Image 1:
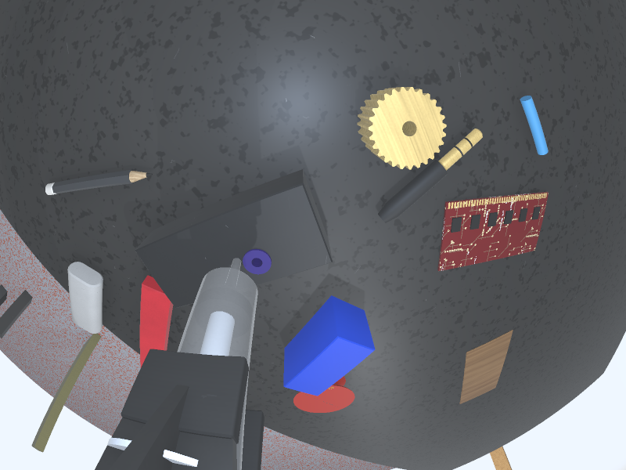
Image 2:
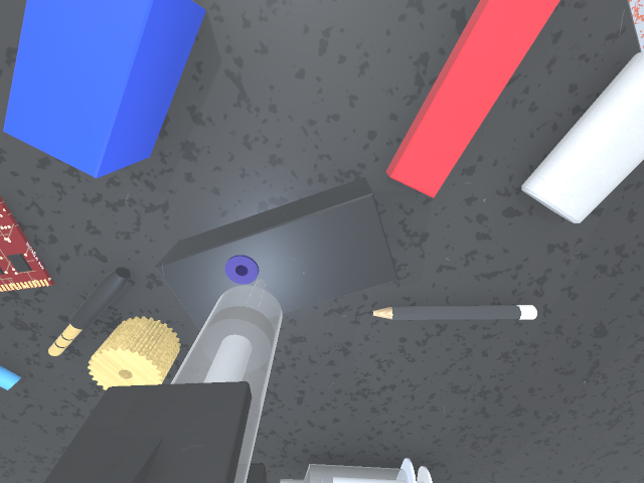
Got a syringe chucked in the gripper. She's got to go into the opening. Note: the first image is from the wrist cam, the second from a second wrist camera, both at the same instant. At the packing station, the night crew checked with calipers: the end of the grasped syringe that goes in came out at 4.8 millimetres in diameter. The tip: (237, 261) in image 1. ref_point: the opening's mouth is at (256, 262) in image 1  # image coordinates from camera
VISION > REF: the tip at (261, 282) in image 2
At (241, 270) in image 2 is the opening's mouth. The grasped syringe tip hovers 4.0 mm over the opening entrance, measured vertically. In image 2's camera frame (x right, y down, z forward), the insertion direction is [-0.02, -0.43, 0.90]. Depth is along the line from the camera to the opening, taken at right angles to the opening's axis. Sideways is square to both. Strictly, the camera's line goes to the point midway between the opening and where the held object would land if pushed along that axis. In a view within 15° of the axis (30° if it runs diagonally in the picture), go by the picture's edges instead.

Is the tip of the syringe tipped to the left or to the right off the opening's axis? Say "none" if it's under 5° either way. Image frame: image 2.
none
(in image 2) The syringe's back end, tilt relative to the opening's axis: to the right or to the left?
left
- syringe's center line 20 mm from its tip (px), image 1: (229, 291)
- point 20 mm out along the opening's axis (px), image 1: (250, 289)
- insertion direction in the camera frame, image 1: [-0.05, -0.48, 0.88]
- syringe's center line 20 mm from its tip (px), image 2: (249, 314)
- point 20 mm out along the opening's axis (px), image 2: (228, 301)
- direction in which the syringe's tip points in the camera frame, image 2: [0.00, -0.39, 0.92]
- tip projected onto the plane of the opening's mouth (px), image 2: (262, 277)
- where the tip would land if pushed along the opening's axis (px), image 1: (238, 256)
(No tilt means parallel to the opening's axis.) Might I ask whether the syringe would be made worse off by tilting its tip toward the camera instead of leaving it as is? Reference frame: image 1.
Yes
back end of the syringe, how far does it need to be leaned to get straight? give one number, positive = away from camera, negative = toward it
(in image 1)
-2°
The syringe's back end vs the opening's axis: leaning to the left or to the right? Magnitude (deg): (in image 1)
2° right
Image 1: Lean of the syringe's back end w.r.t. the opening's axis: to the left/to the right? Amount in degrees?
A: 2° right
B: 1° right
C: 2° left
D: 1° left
A
